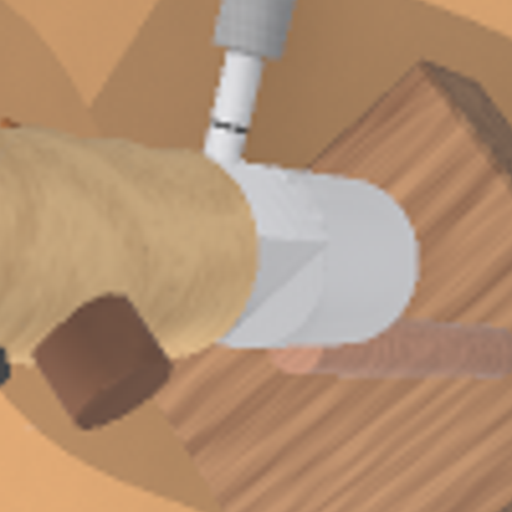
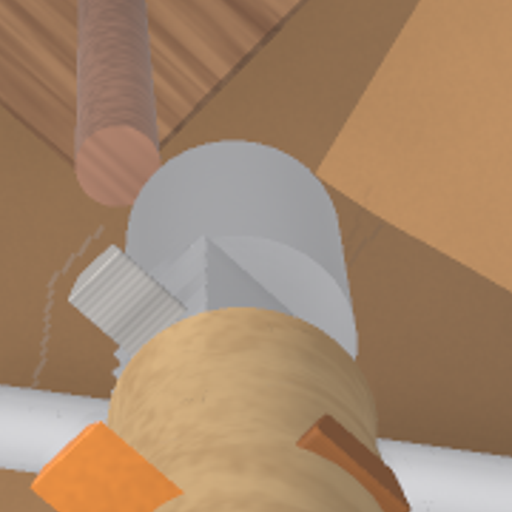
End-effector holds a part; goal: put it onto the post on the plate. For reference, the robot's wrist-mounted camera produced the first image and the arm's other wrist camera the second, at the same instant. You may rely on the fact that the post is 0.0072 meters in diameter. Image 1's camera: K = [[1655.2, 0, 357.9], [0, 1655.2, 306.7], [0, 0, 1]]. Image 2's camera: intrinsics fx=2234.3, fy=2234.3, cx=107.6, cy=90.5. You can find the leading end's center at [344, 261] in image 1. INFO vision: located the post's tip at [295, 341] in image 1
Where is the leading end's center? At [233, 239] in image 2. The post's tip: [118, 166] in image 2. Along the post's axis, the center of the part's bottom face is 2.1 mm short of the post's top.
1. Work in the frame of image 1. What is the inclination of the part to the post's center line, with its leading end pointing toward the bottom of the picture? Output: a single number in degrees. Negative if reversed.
-3
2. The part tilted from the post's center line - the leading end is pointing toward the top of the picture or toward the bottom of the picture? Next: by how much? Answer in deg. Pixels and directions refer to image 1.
3° up
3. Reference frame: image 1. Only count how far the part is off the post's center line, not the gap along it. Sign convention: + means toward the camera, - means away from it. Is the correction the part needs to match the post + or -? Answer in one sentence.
The correction is -.
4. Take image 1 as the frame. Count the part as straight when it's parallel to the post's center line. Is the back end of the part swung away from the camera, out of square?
No
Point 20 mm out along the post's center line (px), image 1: [195, 336]
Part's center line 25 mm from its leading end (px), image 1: [224, 255]
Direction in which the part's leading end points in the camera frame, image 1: [0.45, 0.00, 0.89]
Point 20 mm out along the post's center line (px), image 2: [121, 252]
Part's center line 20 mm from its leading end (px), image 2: [237, 340]
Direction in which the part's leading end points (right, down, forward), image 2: [0.03, -0.32, 0.95]
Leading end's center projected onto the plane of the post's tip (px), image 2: [231, 230]
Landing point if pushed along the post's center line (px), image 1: [353, 262]
